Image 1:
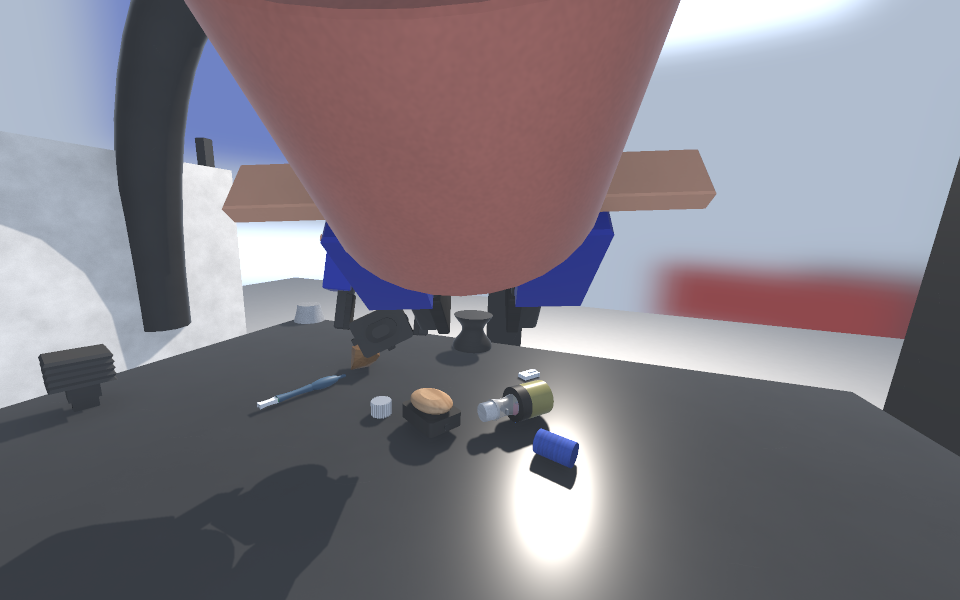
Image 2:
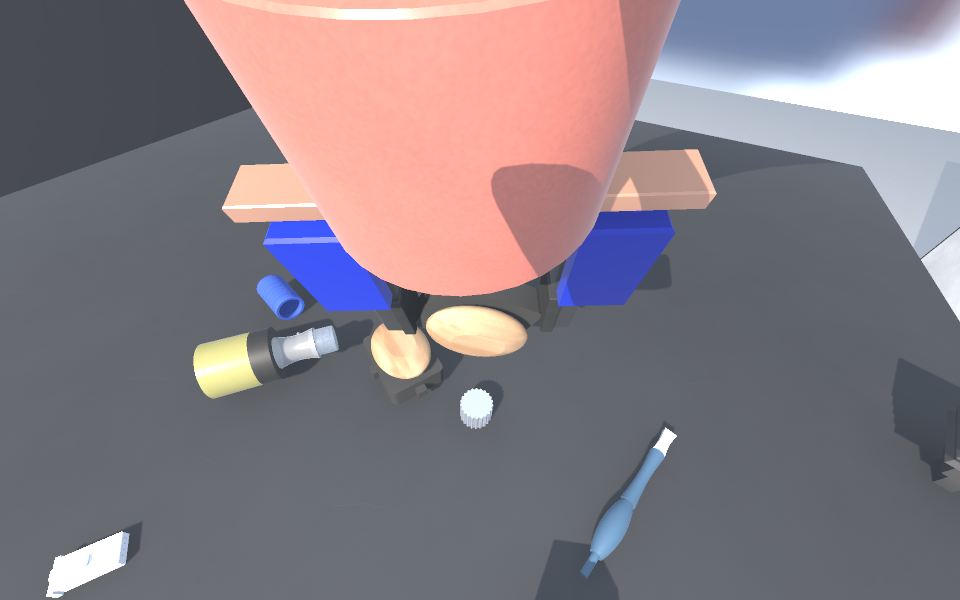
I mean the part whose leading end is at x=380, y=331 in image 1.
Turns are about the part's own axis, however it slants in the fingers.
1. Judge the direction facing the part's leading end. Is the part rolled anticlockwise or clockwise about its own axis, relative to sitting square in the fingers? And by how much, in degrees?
31° anticlockwise

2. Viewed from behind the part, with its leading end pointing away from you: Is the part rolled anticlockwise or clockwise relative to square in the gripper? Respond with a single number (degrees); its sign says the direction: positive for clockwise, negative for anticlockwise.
31

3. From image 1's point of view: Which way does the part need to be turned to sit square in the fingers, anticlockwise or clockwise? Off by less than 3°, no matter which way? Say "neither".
clockwise

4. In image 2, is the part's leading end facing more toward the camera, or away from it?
away
